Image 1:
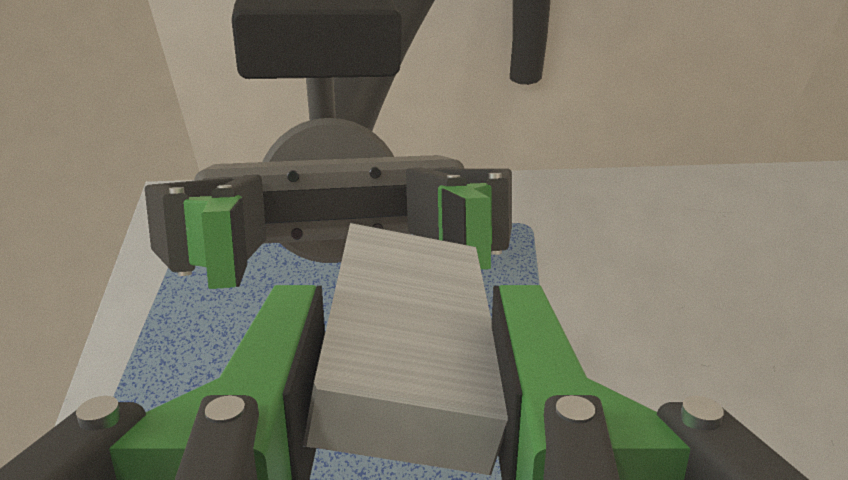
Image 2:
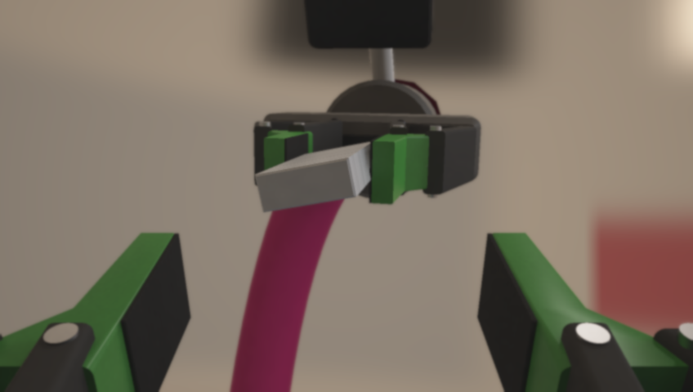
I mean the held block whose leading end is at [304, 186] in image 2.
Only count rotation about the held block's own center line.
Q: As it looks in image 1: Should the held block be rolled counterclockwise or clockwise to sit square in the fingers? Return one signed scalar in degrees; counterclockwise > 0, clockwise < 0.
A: 12

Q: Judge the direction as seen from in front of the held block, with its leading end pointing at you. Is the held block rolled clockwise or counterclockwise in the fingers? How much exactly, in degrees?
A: 12° counterclockwise

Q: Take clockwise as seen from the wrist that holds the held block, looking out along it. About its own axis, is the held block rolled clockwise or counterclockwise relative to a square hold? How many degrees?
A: 12° clockwise

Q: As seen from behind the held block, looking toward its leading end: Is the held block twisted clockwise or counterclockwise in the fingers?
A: Clockwise
